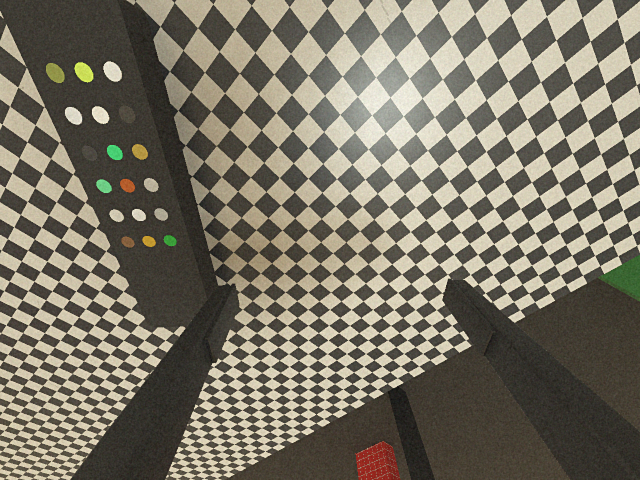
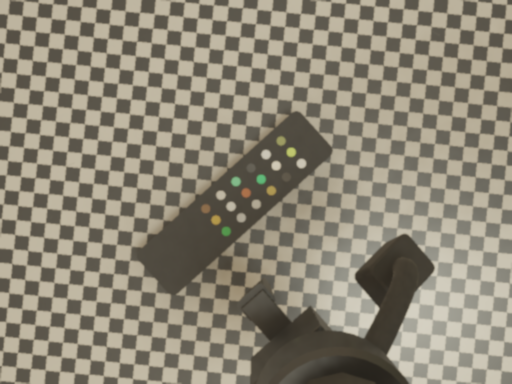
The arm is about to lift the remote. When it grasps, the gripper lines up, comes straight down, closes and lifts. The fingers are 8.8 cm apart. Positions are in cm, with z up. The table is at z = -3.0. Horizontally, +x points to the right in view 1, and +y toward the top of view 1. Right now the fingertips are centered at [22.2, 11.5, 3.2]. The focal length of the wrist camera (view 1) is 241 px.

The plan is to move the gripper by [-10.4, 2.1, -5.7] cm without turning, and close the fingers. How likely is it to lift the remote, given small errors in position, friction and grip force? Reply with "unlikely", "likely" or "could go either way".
likely

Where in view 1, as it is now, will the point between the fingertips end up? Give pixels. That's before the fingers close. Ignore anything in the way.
[156, 202]
